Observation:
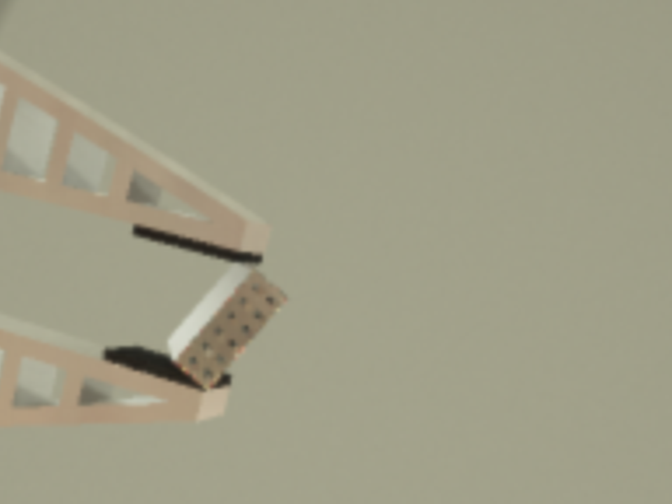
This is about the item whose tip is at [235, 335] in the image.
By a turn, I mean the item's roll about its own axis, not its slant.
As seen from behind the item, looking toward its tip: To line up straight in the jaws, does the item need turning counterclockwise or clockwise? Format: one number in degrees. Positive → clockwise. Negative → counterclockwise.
27

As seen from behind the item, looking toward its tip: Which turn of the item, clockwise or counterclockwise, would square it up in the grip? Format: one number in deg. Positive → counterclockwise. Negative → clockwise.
-27
